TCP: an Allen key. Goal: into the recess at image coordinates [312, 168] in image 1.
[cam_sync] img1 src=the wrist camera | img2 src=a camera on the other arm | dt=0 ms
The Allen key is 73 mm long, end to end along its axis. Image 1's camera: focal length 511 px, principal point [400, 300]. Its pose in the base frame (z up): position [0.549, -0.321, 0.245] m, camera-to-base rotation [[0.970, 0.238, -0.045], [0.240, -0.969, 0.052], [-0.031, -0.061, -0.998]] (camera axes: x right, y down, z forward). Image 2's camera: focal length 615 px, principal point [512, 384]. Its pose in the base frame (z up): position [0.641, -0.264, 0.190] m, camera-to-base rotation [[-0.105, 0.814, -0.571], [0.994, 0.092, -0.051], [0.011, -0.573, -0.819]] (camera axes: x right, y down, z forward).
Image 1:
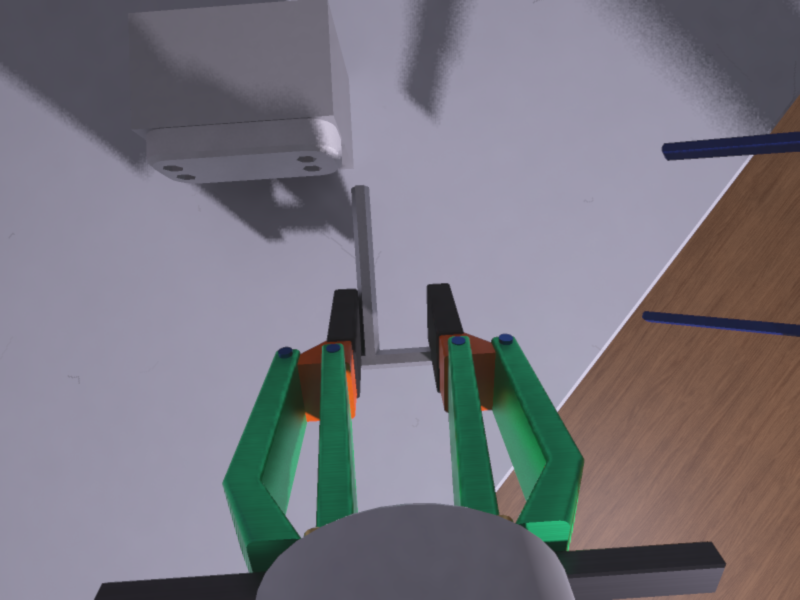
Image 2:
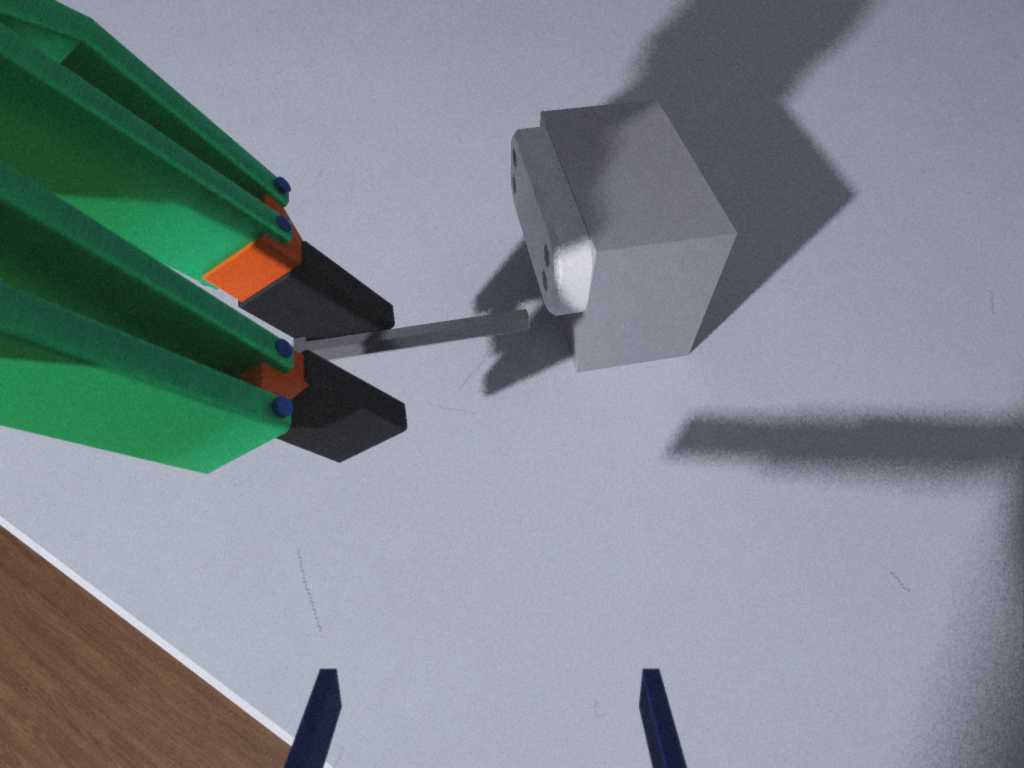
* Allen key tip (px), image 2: [527, 319]
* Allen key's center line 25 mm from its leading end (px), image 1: [363, 248]
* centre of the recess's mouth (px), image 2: [544, 280]
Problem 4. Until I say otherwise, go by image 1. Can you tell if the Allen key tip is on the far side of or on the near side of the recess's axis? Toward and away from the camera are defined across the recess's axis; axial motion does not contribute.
near side
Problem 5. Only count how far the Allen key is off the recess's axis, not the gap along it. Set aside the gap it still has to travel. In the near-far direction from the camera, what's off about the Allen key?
It's too near the camera.
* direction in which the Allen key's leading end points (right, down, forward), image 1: [-0.07, -1.00, 0.06]
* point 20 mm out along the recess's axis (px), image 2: [486, 288]
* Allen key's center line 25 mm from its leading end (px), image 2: [449, 331]
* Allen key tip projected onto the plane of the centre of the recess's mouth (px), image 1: [358, 161]
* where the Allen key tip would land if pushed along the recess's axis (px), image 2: [559, 315]
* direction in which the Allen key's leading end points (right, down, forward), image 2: [0.98, -0.16, 0.13]
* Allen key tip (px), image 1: [360, 186]
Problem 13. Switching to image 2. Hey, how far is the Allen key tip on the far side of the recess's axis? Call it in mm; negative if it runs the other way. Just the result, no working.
-16.4
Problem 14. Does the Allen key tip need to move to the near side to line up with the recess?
no
